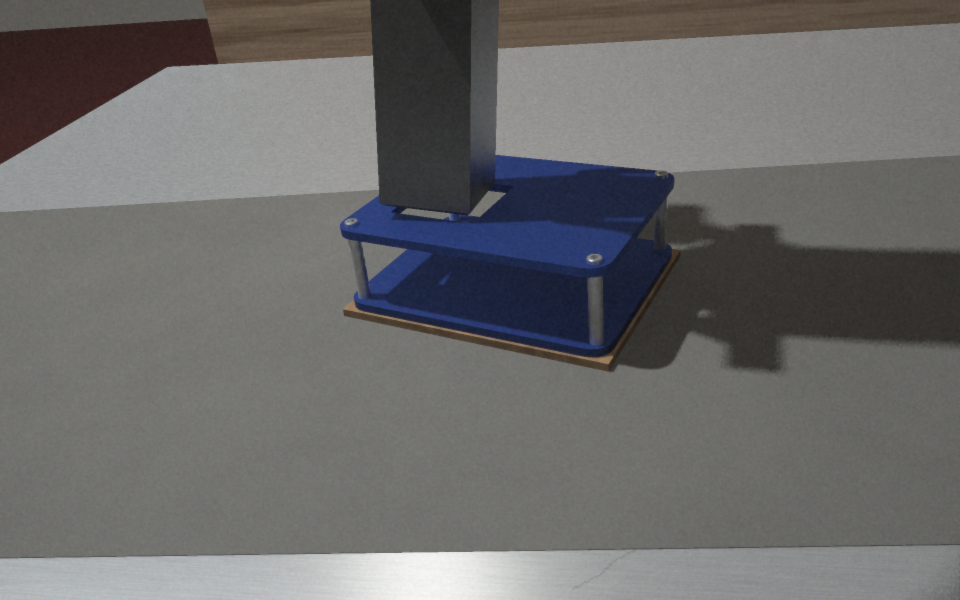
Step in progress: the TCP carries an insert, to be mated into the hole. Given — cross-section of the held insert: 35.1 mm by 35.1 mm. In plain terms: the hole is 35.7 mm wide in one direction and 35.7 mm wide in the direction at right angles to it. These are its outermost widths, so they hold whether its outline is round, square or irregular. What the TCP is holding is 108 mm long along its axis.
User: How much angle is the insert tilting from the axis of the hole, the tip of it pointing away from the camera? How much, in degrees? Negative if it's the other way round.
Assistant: -2
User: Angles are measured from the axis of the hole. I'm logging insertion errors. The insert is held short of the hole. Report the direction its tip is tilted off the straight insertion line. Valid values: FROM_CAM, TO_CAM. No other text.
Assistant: TO_CAM
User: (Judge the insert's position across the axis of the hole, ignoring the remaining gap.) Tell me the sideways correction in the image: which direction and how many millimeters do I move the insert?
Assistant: Right, 5.2 mm
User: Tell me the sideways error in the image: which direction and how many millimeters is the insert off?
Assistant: Left, 5.2 mm
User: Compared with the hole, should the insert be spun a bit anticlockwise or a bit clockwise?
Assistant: clockwise
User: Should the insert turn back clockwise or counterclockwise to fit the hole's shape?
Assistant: clockwise
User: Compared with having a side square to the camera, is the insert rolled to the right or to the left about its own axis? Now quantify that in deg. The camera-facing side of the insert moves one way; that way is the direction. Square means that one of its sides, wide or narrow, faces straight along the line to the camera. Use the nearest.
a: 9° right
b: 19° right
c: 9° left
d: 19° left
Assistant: d
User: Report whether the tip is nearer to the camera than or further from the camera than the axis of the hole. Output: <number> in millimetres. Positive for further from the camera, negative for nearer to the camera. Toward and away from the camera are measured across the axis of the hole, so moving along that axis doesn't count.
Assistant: -1.8
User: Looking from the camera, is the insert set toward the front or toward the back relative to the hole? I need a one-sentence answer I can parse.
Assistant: It is set toward the front.
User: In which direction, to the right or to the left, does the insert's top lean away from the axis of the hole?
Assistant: Right
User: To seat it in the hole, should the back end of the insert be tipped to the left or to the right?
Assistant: left
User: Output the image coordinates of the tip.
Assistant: [439, 195]
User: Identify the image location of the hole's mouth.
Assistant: [453, 198]
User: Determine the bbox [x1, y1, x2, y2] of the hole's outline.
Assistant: [390, 177, 514, 223]
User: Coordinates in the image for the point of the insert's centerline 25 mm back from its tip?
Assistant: [438, 132]
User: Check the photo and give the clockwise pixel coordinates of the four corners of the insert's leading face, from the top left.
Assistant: [383, 205], [413, 177], [491, 186], [467, 215]
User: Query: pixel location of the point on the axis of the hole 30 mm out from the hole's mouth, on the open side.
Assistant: [444, 124]
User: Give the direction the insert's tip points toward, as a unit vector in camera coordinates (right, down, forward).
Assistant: [-0.01, 0.89, 0.46]
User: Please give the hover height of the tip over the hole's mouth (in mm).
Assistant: 2.8
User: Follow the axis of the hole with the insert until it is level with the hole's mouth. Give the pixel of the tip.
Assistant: [440, 202]
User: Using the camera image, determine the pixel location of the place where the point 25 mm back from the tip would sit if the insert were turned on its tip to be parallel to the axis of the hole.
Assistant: [431, 133]
